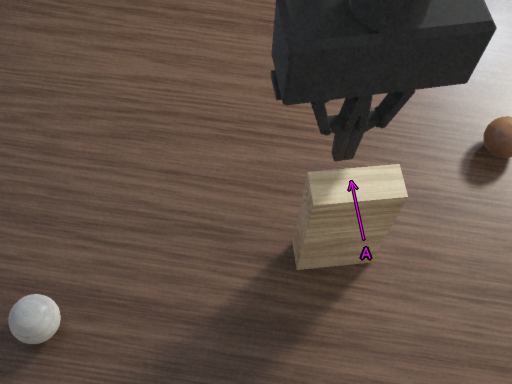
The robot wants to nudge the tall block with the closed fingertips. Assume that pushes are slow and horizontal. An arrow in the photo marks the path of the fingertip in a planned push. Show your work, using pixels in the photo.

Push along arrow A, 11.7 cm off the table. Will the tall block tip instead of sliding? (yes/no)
Center of mass: (343, 222)
Path: (363, 239) to (351, 181)
The push is 11.7 cm up, and the edge of the base is 1.4 cm past the center of mass.
Tipping takes table friction over about 0.1, and most tables have more.
Answer: yes
